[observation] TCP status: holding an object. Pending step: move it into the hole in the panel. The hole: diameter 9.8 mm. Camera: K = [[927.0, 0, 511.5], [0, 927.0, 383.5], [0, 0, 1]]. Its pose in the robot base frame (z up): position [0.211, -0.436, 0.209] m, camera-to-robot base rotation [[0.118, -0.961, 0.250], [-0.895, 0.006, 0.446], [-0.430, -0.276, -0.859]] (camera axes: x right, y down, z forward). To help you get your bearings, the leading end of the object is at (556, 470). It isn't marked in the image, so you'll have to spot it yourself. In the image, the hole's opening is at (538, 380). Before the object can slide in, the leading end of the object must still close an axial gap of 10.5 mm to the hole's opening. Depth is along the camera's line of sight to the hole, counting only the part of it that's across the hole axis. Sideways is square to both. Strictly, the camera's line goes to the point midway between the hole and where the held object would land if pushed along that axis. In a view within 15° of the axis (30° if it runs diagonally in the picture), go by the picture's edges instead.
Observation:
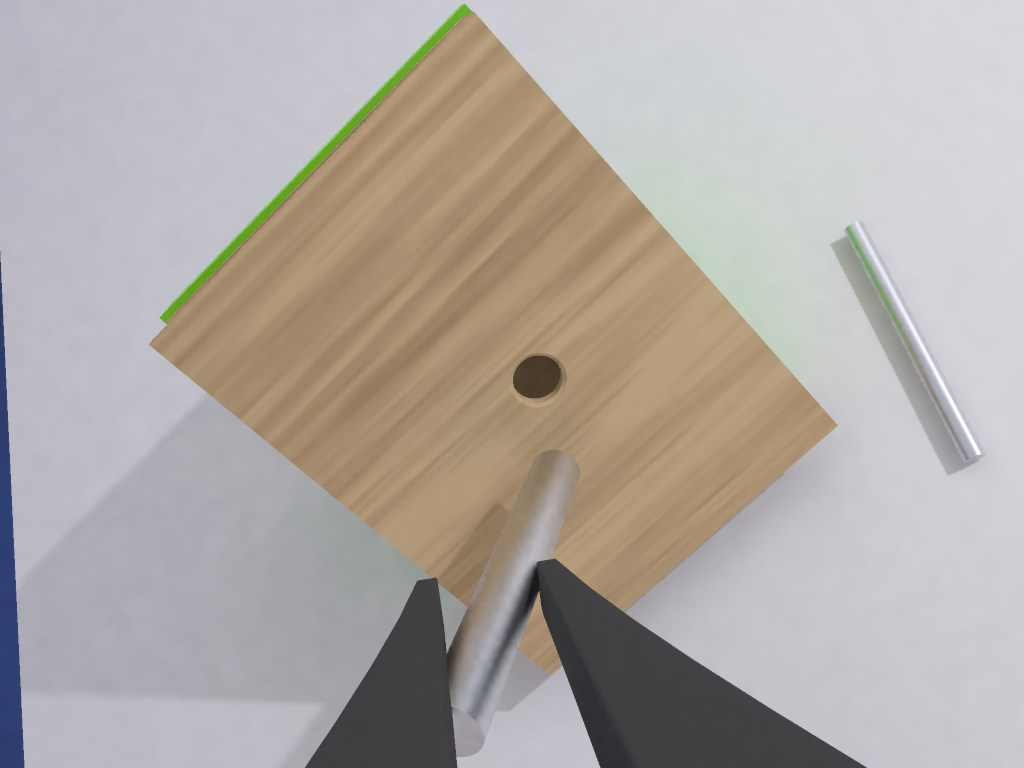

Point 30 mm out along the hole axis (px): (567, 442)
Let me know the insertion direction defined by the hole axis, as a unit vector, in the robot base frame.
[0.54, 0.53, -0.65]
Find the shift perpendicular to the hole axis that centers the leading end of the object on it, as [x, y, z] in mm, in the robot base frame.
[11.5, -0.8, 9.0]
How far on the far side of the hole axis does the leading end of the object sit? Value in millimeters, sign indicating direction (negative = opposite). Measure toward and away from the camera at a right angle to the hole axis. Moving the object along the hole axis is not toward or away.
14
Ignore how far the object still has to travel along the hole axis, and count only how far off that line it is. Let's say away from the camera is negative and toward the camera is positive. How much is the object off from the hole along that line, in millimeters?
-14 mm
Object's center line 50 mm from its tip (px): (479, 659)
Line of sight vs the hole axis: 22°
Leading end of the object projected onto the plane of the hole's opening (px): (546, 448)
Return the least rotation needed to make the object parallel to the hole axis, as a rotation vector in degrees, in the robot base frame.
[17, 3, 17]
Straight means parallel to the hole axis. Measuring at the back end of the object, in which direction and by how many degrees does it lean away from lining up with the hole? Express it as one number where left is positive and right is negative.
+24°
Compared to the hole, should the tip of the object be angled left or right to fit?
Left.
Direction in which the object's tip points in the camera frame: [0.26, -0.46, 0.85]
